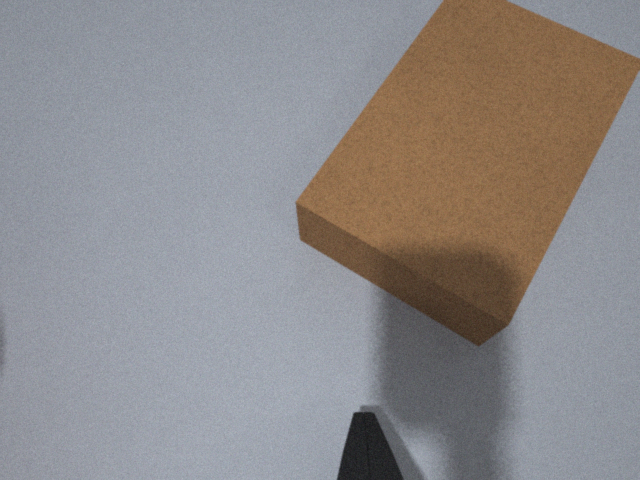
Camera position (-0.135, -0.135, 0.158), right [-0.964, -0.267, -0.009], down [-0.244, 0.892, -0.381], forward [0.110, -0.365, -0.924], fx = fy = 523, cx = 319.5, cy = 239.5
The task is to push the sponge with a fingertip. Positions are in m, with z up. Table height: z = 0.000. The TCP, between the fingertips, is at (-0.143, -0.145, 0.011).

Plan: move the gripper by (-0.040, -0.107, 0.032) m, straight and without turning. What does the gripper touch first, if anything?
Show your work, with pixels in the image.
Path of the gripper's tip: (362, 423) to (604, 58)
Height above the table: 0.011 m to 0.044 m
After 0.037 m, a finger hits the sponge at (452, 294).
Answer: The sponge

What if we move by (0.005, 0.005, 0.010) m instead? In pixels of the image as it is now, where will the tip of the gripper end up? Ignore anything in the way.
(342, 437)

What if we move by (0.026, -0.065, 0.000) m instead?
(332, 191)

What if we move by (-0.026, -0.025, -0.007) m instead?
(468, 363)

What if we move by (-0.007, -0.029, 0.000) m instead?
(410, 325)
